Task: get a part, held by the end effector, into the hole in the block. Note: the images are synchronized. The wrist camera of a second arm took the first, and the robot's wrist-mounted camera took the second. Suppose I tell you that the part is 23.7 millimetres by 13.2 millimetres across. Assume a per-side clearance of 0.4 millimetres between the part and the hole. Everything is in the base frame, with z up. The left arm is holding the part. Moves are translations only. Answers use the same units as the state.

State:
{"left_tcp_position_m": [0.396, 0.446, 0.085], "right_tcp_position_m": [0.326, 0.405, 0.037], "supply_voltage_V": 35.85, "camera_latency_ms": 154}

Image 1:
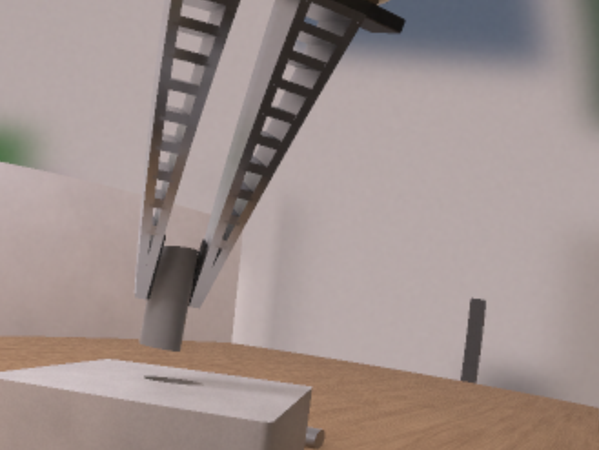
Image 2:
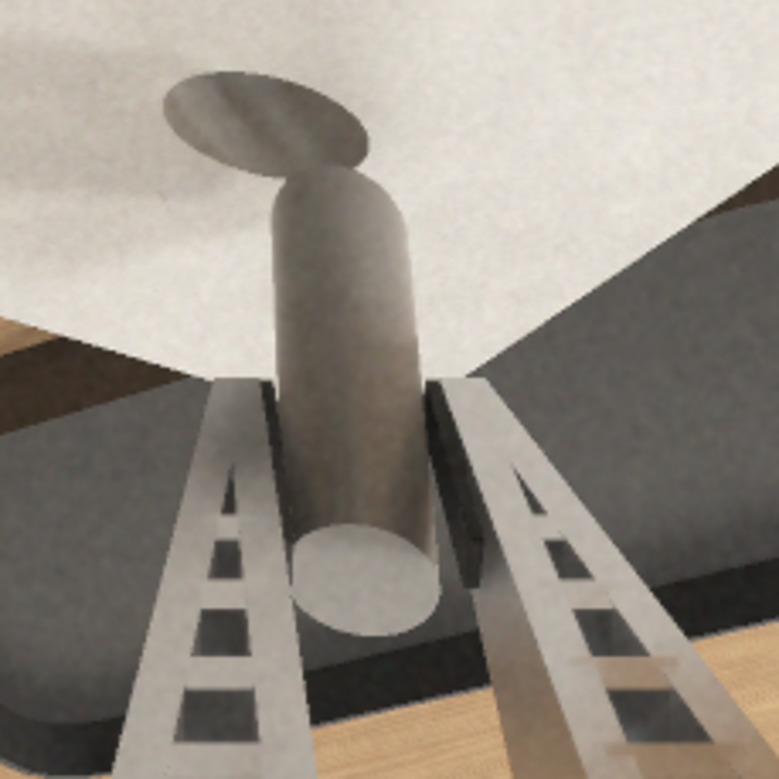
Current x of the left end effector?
0.396
